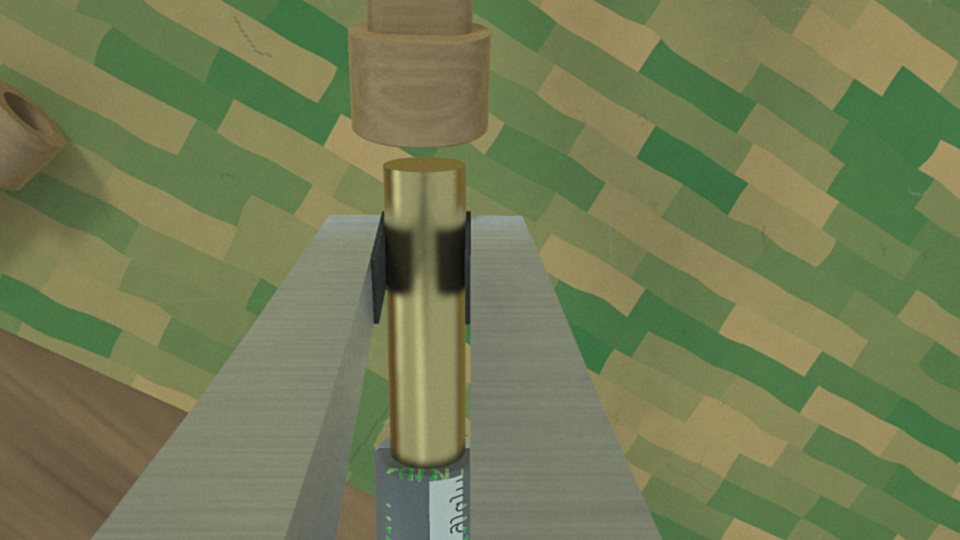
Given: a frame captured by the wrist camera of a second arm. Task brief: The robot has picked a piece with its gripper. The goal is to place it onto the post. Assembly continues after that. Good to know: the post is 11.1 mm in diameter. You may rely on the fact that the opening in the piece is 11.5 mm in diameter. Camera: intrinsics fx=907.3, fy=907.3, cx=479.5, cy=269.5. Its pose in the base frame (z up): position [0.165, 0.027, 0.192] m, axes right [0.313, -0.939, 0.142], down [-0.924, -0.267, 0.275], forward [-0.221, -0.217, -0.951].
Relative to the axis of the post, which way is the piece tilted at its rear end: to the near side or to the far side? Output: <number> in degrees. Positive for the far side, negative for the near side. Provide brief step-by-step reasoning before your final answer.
Leading end at x=420, y=127
10 mm back along its center line: x=419, y=53
If it were straight, that would be at x=419, y=51
The difference has a component of 0.8 px to the near side
At about 0.54 px/mm, that's 0.8 / 0.54 = 1.5 mm
Its rear end leans asin(1.5 / 10) = 9° that way, so its leading end points to the far side
=> -9
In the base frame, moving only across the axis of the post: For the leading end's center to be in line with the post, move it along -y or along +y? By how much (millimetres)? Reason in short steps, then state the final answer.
Move right ≈ 0.5 mm, along [0.31, -0.95, 0.08]
Move to the far side ≈ -1.6 mm, along [0.05, -0.07, -1.00]
y: 0.5 × -0.95 + -1.6 × -0.07 = -0.4 mm
=> 0.4 mm -y
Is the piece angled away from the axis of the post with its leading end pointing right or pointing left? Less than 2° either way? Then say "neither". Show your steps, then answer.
Leading end at x=420, y=127
10 mm back along its center line: x=419, y=53
If it were straight, that would be at x=419, y=51
The difference has a component of 0.7 px right
At about 7.7 px/mm, that's 0.7 / 7.7 = 0.1 mm
Its rear end leans asin(0.1 / 10) = 1° that way, so its leading end points left
=> neither
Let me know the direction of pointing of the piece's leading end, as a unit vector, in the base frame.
[-0.94, -0.31, -0.17]
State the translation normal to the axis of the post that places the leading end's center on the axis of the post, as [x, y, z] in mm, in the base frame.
[0.1, -0.4, 1.6]
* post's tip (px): x=424, y=164
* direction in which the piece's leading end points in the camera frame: [-0.02, 0.90, 0.43]
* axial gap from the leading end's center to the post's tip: 4.7 mm
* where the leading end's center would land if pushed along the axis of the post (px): x=420, y=162
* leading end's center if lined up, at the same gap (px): x=424, y=129
